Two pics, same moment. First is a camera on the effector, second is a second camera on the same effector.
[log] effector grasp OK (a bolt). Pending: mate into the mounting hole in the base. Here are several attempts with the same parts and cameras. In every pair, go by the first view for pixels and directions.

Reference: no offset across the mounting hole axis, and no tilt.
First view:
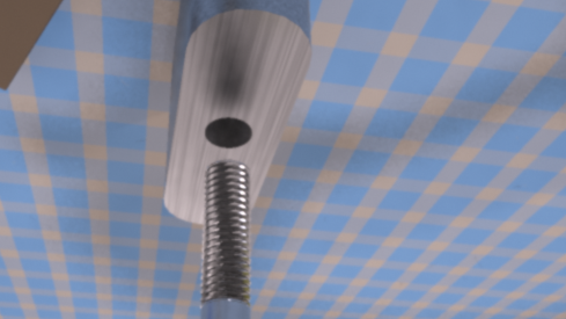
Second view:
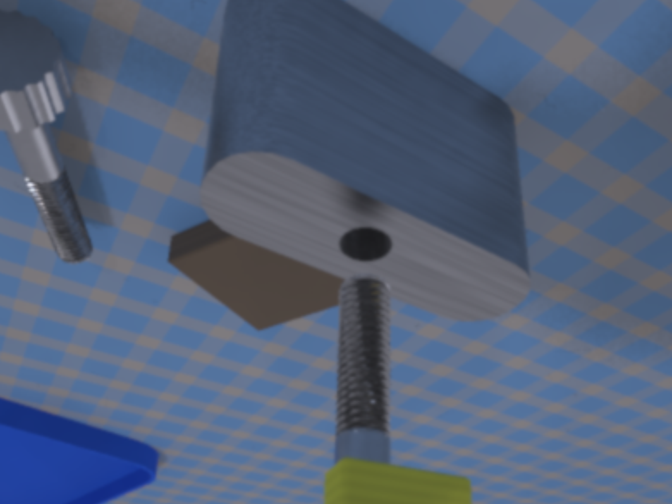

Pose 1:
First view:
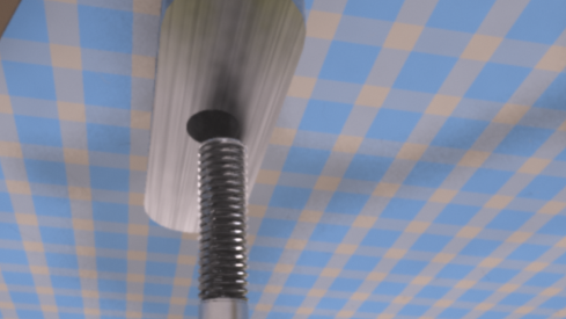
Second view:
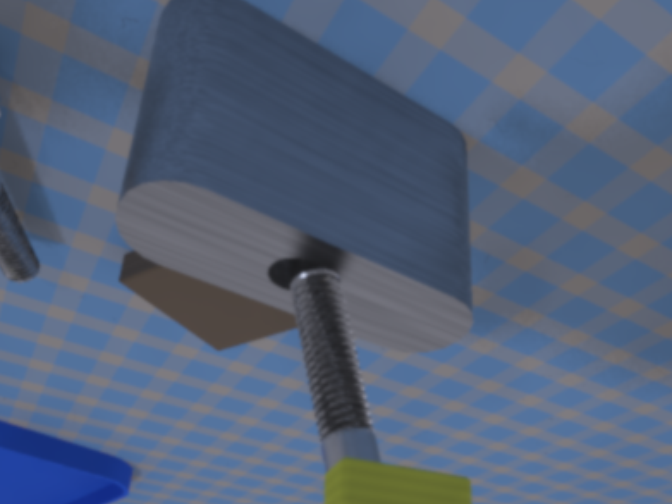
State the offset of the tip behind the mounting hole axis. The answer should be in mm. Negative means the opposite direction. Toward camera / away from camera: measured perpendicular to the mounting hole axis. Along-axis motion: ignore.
+3.3
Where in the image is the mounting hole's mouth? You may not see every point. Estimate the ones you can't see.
(213, 128)
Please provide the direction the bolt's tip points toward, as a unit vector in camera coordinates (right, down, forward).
[0.00, -0.98, 0.18]
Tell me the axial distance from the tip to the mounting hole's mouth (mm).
1.9 mm

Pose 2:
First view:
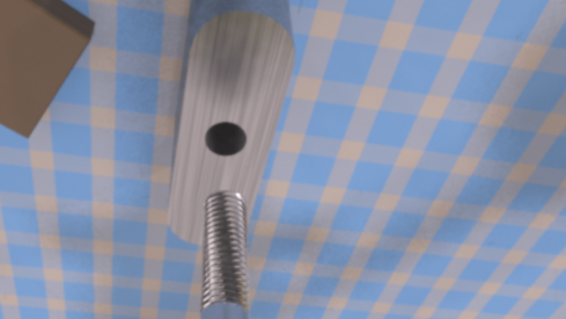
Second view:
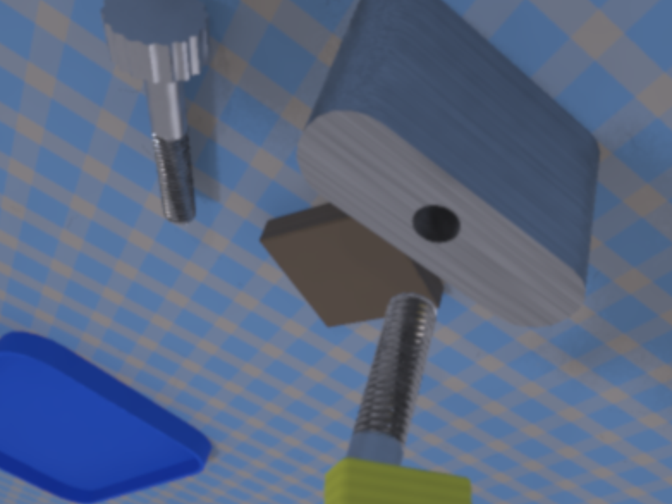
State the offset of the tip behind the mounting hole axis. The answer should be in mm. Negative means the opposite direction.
-0.2
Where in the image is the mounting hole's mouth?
(225, 139)
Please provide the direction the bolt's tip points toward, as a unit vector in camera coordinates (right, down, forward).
[0.00, -0.80, 0.60]
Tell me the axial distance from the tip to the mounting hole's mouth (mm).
23.8 mm
